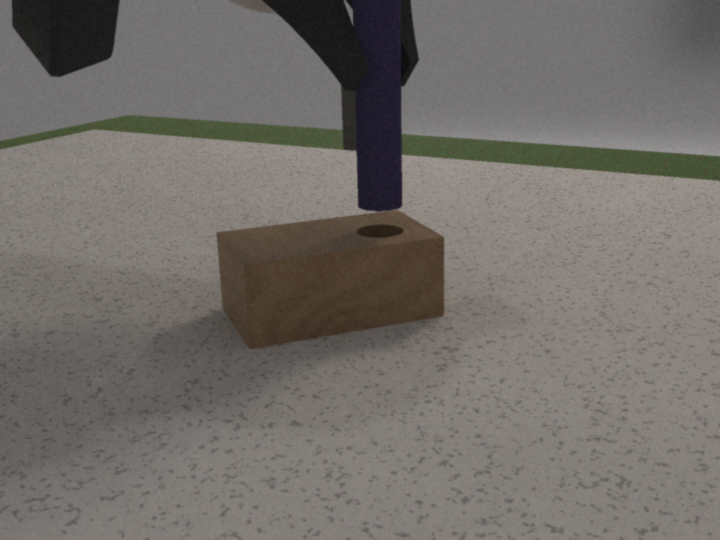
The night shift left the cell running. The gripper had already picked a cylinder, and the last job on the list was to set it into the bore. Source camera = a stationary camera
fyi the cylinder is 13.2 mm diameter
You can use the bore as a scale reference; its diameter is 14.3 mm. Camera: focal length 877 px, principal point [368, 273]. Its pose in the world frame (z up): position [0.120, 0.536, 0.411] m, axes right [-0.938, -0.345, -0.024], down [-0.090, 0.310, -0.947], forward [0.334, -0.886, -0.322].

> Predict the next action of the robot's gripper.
It's lined up and straight, so push it straight in.
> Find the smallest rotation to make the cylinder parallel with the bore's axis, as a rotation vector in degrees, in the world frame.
[0, 0, 0]
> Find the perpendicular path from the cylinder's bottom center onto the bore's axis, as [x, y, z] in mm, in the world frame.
[0.2, 0.3, 0.0]
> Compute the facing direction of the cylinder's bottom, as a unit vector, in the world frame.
[0.00, 0.00, -1.00]
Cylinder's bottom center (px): [380, 205]
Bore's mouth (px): [379, 230]
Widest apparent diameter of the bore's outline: 48 px
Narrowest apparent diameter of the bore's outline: 13 px
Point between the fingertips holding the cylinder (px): [383, 77]
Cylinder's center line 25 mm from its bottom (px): [378, 121]
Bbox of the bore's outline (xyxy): [356, 224, 403, 237]
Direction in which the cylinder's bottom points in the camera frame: [0.02, 0.95, 0.32]
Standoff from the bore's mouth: 0.0078 m
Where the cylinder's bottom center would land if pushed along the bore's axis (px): [380, 230]
